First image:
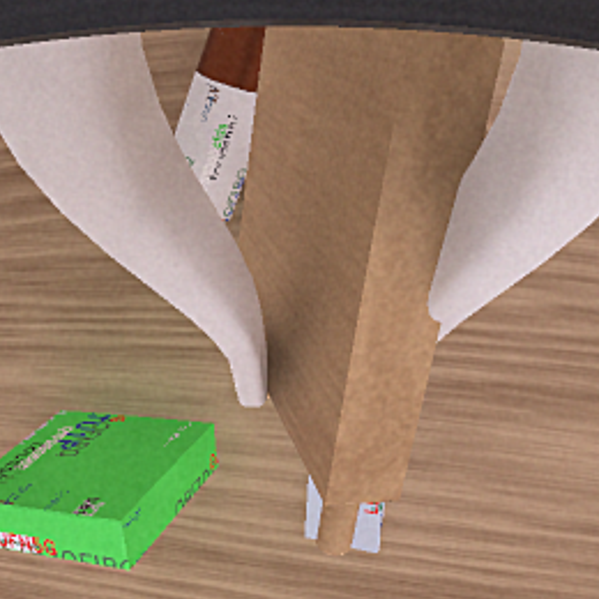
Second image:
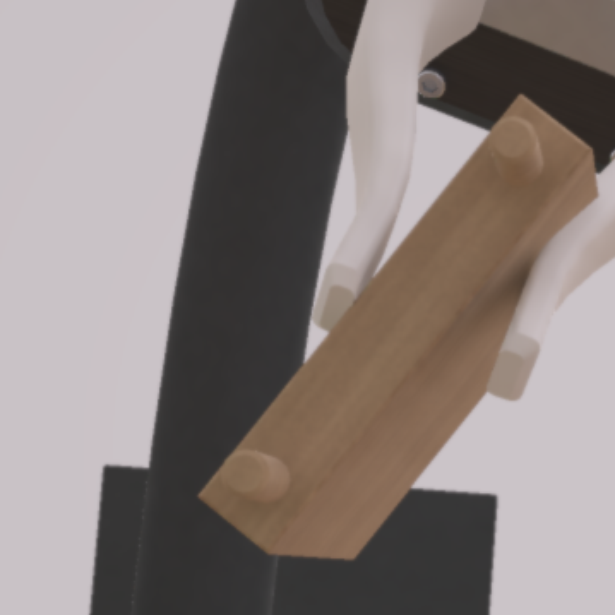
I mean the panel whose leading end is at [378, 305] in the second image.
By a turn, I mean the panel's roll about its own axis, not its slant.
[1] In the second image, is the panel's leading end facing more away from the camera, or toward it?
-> toward
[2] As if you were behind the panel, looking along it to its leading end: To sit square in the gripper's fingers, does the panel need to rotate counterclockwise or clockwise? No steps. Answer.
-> clockwise
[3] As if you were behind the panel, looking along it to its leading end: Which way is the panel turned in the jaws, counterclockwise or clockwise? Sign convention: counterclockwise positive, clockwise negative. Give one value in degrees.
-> 18
